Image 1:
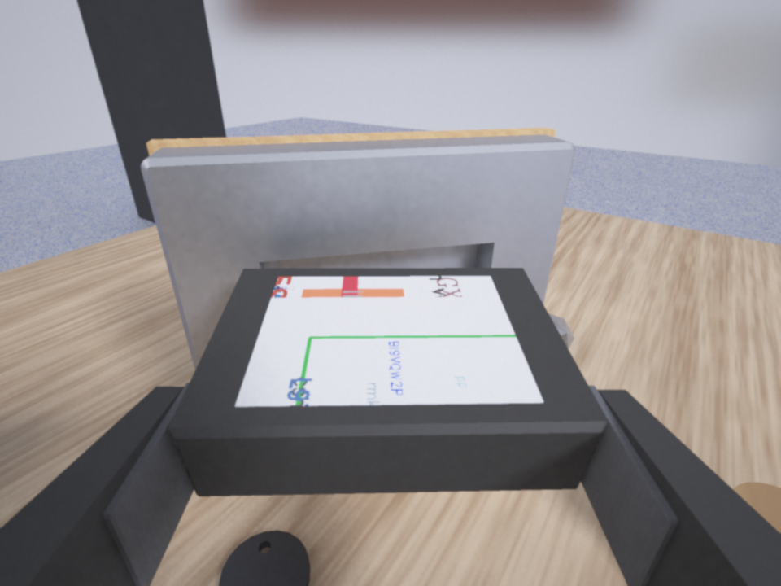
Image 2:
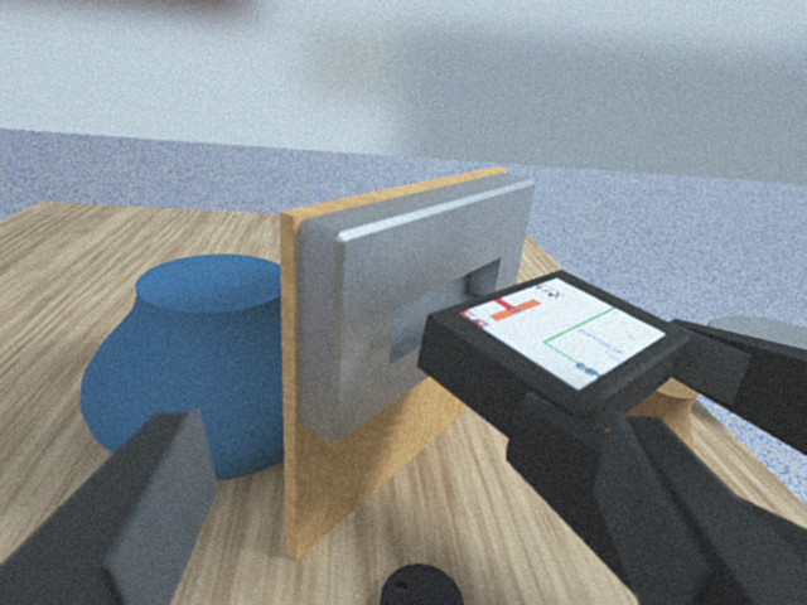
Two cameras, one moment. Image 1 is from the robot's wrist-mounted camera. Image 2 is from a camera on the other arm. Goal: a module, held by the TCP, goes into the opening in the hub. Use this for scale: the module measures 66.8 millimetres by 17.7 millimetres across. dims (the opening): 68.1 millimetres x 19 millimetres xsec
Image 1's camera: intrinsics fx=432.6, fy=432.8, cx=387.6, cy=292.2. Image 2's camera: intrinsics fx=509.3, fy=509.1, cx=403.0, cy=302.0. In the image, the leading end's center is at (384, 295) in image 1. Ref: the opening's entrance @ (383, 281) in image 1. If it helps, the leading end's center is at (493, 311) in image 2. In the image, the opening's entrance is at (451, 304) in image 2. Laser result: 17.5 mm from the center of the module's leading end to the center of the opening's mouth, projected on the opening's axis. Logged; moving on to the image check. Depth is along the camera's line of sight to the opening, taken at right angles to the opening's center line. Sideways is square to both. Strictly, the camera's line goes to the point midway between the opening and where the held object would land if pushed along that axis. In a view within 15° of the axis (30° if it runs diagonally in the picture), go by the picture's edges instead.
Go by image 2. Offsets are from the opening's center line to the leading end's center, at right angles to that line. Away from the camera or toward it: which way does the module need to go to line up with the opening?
away

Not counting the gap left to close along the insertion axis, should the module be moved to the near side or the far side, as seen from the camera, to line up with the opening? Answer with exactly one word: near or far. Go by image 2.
far

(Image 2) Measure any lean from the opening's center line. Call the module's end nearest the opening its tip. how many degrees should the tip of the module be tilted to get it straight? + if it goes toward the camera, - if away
+6.9°

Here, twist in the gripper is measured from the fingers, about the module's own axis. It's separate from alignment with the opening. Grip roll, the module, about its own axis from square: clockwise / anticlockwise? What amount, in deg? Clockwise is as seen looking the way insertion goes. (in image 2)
0.8° clockwise

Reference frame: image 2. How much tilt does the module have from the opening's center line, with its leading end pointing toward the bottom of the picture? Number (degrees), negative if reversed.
-9.7

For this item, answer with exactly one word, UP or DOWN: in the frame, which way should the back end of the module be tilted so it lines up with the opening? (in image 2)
UP

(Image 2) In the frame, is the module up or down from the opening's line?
It's up from the line in the frame.

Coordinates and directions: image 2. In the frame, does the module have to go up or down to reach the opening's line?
It has to go down in the frame.

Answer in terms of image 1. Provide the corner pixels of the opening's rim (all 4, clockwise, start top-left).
(259, 262), (494, 242), (487, 297), (268, 321)

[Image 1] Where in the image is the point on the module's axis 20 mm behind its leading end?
(386, 348)

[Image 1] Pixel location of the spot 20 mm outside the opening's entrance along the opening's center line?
(399, 316)

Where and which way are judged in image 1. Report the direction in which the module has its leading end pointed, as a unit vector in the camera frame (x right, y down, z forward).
[-0.03, -0.56, 0.83]

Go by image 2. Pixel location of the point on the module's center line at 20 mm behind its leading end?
(544, 342)

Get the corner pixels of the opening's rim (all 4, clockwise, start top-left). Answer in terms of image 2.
(393, 310), (501, 256), (493, 300), (388, 365)

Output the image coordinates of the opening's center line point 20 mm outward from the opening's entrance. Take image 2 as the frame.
(502, 324)

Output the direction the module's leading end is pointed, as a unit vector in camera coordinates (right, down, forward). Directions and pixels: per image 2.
[-0.66, -0.46, 0.60]

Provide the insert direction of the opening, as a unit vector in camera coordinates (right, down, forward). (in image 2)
[-0.79, -0.32, 0.52]

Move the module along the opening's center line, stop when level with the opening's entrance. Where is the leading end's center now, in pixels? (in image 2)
(448, 294)

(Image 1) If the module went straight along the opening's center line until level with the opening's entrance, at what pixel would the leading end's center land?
(371, 266)

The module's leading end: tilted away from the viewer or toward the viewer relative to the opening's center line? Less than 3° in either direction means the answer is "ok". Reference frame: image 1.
ok

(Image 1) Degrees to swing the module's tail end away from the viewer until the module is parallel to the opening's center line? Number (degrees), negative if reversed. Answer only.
-1.4
